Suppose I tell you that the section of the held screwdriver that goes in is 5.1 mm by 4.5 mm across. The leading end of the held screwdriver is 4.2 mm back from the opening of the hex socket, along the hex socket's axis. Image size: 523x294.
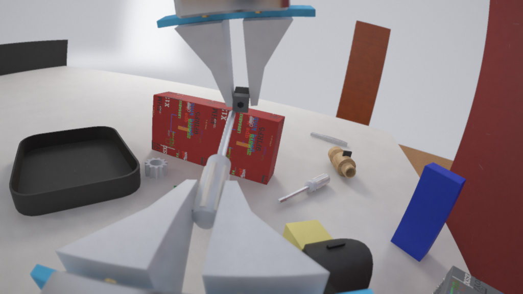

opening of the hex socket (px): (240, 104)
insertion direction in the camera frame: [0.00, -0.54, 0.84]
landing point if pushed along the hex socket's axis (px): (233, 110)
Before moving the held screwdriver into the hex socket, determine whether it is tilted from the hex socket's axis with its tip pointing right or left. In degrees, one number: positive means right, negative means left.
+1
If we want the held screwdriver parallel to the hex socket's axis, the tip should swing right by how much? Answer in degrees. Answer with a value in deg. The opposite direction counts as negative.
-1
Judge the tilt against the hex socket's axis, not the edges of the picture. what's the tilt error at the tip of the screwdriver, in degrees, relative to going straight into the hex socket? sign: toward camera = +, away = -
+6°
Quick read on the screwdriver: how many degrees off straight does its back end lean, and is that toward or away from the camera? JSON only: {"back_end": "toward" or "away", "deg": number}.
{"back_end": "away", "deg": 6}
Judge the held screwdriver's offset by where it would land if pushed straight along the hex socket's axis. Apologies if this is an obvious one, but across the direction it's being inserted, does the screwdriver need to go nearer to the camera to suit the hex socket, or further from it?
nearer
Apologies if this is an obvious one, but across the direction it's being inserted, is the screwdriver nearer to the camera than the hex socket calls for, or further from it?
further
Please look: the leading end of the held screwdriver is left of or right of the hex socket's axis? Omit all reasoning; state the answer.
left
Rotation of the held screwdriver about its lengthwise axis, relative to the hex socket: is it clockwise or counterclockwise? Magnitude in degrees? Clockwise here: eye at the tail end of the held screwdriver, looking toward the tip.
Unclear from this view: probably between 26° clockwise and 12° counterclockwise. I'd look again from closer, or from another side.
